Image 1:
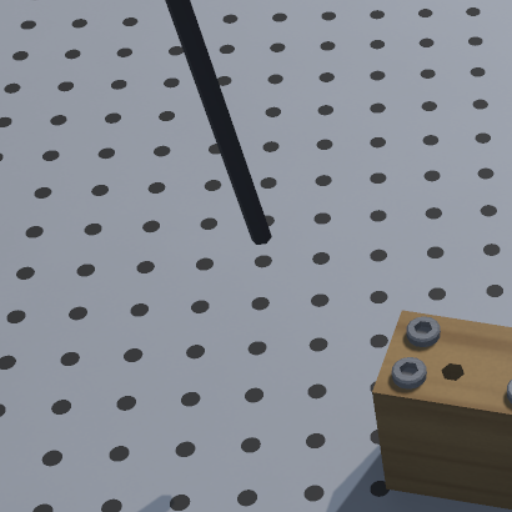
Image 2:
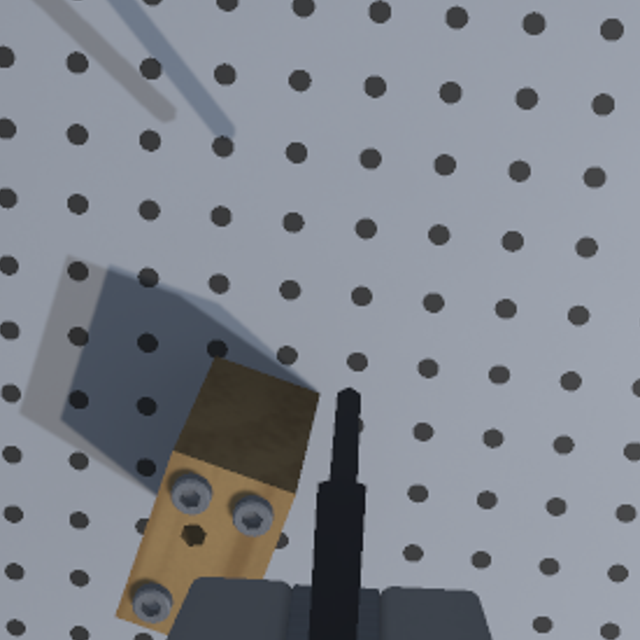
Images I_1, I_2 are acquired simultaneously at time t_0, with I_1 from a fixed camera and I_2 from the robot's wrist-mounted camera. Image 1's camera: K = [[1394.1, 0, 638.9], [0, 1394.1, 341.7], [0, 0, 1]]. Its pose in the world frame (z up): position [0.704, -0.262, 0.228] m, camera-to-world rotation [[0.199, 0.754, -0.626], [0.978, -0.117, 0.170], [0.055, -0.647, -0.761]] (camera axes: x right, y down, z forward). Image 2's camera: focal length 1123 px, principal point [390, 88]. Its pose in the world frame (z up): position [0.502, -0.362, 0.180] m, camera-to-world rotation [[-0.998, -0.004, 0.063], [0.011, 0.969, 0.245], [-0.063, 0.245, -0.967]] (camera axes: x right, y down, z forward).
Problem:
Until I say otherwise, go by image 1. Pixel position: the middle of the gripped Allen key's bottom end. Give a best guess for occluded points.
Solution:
[262, 239]
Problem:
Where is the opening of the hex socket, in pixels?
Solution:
[452, 371]
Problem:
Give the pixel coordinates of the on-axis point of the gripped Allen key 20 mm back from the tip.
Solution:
[231, 153]
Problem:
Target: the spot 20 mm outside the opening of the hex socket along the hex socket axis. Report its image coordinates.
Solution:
[447, 297]
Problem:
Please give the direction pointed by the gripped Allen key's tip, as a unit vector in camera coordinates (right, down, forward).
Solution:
[0.06, 0.68, 0.73]
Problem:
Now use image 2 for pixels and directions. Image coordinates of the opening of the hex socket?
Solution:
[193, 535]
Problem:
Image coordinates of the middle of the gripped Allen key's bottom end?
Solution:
[348, 399]
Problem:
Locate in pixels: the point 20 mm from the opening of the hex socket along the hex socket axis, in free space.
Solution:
[159, 626]
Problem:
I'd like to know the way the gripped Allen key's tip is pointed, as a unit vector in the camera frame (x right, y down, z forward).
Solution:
[-0.01, -0.14, 0.99]
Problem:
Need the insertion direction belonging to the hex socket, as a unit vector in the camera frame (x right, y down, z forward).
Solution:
[0.06, -0.25, 0.97]
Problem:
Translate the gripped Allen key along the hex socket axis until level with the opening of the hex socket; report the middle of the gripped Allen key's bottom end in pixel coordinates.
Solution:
[357, 355]
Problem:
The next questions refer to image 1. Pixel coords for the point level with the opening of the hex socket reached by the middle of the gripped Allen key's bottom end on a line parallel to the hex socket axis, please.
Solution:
[272, 285]
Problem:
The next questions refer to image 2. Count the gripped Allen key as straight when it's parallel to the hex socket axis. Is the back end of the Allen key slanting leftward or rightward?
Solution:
It slants rightward.
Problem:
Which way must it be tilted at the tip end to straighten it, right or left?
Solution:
right
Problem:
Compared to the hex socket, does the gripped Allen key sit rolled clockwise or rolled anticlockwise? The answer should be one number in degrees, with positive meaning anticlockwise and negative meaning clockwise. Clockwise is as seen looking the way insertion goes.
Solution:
+16
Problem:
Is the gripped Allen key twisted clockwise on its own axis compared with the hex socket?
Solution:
no
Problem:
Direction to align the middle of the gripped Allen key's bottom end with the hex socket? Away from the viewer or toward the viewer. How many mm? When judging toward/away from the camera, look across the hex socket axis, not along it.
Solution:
37.3 mm away
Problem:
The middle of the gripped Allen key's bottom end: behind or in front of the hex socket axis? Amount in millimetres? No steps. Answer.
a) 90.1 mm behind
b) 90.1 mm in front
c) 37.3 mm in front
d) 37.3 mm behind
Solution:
c
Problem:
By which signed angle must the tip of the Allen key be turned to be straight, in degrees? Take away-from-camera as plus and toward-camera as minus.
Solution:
-7°
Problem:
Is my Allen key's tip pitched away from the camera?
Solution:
Yes.
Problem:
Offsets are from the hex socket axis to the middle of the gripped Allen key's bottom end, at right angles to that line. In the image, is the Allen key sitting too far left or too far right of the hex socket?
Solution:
Right
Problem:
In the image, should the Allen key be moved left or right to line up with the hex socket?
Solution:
Left
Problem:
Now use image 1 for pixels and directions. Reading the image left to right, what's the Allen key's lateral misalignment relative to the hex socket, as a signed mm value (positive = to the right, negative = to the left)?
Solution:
-30.1 mm
